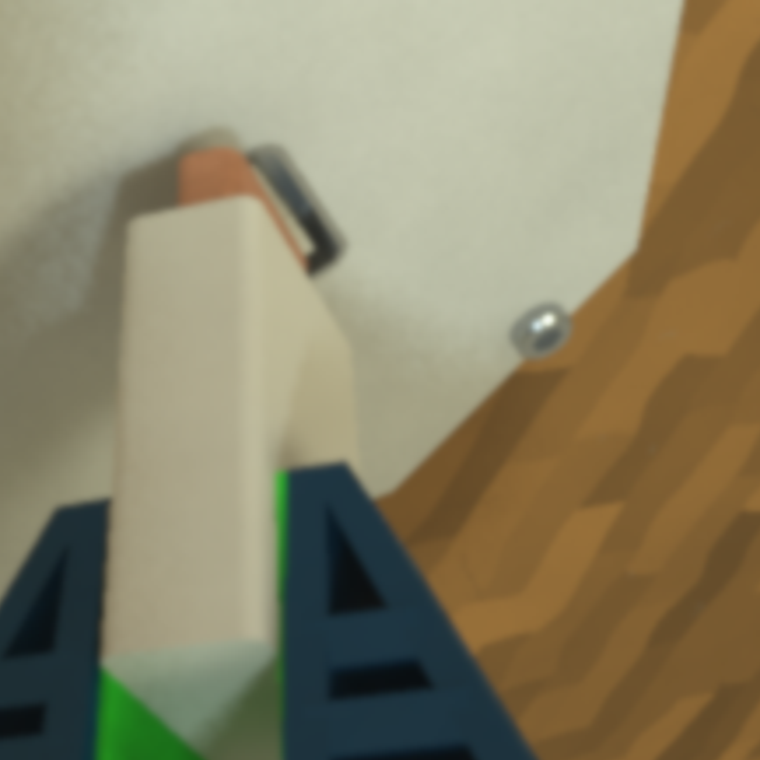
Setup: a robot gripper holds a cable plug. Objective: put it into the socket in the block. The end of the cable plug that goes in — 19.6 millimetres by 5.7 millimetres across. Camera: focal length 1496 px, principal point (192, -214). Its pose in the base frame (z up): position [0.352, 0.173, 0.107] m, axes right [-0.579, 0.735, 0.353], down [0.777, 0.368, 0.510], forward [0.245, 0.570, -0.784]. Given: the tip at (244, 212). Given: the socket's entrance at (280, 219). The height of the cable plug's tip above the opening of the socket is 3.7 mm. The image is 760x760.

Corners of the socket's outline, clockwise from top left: (210, 181), (269, 143), (345, 254), (291, 288)
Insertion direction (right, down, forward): [-0.35, -0.51, 0.78]
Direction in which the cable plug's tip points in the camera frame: [0.02, -0.65, 0.76]
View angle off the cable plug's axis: 56°
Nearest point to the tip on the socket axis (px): (297, 249)
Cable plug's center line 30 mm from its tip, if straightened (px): (405, 522)
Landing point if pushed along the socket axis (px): (228, 181)
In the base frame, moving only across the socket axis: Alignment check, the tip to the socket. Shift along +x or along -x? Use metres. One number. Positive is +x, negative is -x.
0.0023
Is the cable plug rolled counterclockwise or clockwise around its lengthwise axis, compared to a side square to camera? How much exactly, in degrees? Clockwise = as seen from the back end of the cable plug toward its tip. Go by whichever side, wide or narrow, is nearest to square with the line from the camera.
Counterclockwise, 20°
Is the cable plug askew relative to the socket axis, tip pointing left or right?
Right
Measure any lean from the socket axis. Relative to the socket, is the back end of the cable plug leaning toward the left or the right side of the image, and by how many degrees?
Toward the left side, 23 degrees
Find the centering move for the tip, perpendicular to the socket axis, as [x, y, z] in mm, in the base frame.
[2.3, 8.6, 0.0]
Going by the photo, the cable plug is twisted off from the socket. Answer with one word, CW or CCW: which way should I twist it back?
CCW
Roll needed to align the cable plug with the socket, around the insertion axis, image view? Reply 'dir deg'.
ccw 2
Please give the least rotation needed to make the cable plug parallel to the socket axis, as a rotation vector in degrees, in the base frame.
[-12, -19, 0]
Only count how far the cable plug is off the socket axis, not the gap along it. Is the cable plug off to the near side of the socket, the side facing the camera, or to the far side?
near
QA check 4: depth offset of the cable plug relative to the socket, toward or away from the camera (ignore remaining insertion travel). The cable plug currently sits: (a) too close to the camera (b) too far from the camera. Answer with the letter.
a
